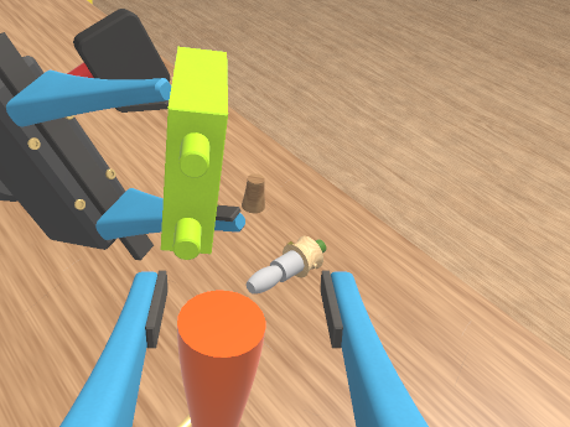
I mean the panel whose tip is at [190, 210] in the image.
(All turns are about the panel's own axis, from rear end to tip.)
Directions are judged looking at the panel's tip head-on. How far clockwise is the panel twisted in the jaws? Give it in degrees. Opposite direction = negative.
+32

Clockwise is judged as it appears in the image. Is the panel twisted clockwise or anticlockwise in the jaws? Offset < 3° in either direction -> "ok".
clockwise

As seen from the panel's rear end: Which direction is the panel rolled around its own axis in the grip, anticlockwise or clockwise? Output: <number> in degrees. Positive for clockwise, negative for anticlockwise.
-32

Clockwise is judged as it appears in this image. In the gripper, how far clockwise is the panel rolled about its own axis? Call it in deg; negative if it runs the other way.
+32
